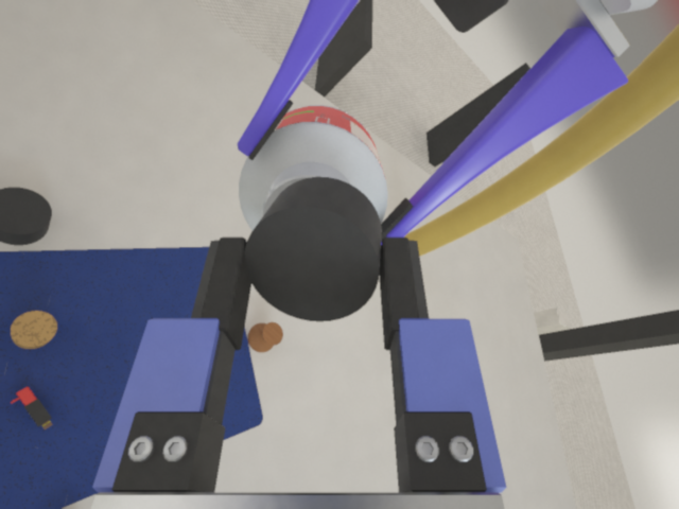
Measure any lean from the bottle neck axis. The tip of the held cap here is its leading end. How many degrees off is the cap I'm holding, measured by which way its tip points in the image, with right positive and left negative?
7°

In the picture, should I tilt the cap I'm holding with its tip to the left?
Yes

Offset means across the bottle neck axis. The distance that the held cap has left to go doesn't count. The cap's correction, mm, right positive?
-6.5 mm

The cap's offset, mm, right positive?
6.5 mm
